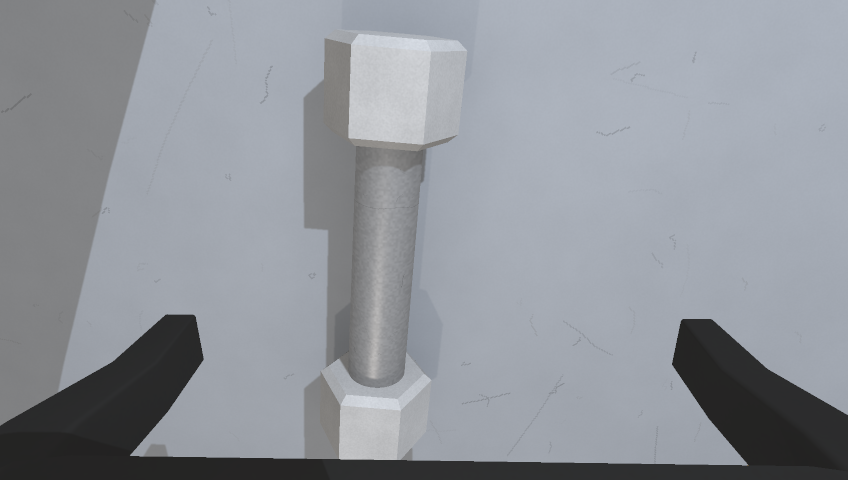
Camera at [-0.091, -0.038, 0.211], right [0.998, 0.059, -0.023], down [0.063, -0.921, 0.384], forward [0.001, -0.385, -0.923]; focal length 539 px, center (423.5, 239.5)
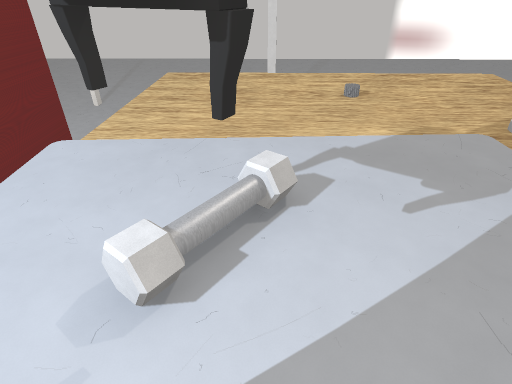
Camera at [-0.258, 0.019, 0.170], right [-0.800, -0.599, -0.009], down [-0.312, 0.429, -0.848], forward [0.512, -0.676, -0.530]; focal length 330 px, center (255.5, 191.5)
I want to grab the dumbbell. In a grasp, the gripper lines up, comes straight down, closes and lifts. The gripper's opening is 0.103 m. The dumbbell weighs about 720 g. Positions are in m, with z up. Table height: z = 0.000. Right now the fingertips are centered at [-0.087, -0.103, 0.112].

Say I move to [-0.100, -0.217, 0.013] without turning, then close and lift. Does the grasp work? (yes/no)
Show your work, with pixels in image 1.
Open fingertips: [283, 426] and [503, 429]
Their height above the table: 0.013 m
Way in: clear.
The fingers overlap it by 0.028 m from their tips.
They only catch its edge, so the first finger pushes it aside.
Answer: no
